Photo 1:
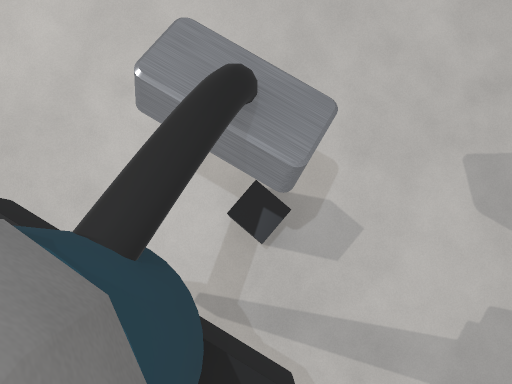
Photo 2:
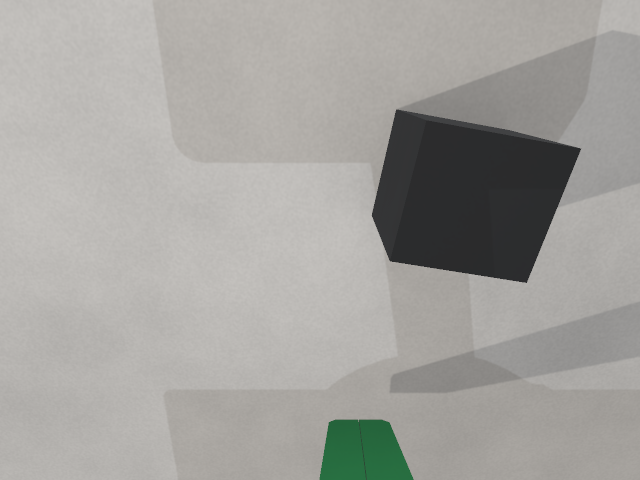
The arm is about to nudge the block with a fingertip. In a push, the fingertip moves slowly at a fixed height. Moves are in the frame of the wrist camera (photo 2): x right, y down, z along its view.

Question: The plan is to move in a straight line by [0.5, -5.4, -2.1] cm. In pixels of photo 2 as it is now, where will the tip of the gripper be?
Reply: [391, 200]

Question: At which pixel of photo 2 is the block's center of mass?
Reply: [455, 188]

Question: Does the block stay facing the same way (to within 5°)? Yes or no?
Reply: No
